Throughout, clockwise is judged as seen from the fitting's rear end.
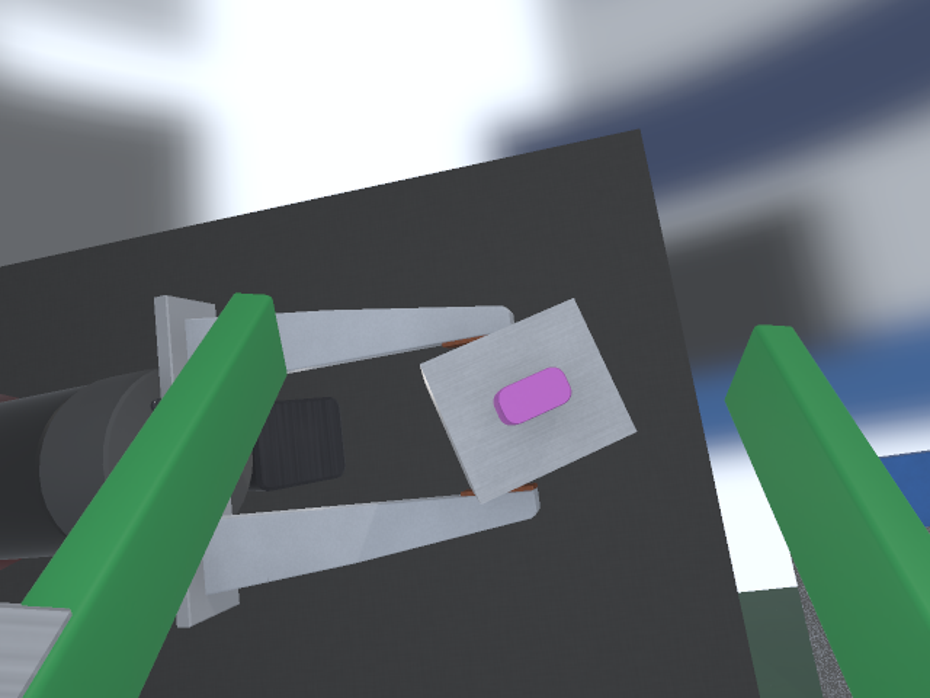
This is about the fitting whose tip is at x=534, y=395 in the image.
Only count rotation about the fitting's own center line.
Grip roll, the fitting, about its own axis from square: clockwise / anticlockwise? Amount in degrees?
Clockwise, 16°
